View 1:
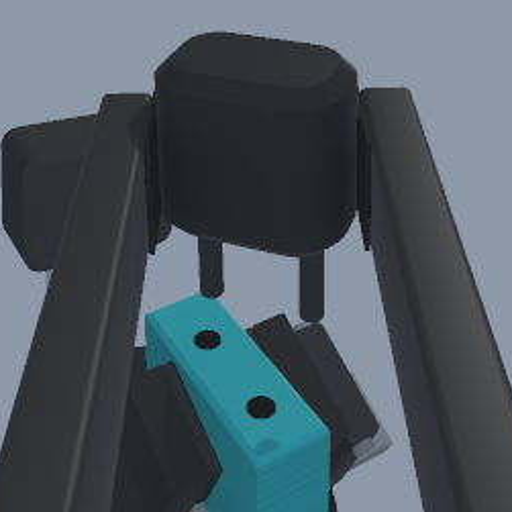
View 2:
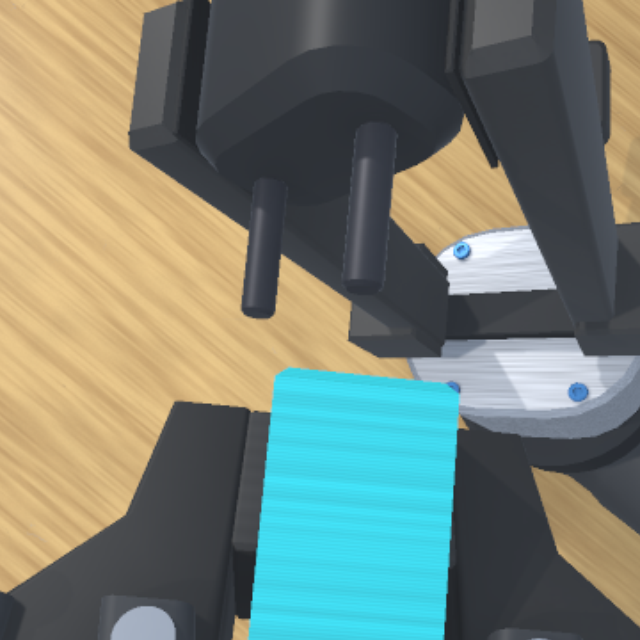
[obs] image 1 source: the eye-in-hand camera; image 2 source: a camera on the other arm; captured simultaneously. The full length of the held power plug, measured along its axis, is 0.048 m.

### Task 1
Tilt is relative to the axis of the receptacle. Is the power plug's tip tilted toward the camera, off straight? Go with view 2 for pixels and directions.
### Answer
No.
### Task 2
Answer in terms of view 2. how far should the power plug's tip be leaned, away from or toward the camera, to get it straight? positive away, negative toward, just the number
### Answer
-2°
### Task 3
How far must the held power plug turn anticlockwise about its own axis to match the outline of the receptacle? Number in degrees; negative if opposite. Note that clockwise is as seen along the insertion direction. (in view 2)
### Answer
-37
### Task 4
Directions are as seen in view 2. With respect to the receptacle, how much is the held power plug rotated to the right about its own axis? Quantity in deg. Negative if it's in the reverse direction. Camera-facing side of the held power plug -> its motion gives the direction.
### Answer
+37
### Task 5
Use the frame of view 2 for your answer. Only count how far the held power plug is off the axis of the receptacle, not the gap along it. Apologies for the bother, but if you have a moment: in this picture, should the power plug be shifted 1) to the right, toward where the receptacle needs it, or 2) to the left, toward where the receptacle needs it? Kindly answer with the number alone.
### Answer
1
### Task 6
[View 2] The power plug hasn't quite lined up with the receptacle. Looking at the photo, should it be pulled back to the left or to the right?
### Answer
It should be pulled back to the right.
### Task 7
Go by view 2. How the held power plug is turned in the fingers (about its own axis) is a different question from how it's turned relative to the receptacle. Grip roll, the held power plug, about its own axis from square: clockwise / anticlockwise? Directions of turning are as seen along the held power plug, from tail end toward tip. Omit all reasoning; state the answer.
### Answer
Clockwise
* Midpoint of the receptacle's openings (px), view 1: (233, 372)
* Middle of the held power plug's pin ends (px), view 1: (261, 304)
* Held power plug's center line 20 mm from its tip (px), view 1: (258, 206)
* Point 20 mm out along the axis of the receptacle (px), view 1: (232, 279)
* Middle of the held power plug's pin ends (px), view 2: (304, 304)
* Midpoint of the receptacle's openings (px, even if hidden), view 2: (346, 413)
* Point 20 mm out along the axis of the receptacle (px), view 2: (360, 244)
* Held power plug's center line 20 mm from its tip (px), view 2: (320, 138)
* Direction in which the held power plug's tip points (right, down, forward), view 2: [-0.09, 0.99, -0.09]
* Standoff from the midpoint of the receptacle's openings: 12.1 mm
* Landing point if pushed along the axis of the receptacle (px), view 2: (294, 408)
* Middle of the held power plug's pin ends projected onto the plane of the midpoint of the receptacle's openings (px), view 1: (261, 359)
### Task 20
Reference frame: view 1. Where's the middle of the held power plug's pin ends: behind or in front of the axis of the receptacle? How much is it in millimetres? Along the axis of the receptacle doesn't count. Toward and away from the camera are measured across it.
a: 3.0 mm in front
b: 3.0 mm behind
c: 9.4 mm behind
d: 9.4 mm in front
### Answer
b
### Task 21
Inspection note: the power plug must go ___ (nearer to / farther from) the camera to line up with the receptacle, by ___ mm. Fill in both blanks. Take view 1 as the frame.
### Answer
Nearer to, 3.0 mm
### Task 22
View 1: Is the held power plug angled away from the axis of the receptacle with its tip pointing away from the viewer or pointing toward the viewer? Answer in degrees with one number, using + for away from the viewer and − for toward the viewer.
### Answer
-2
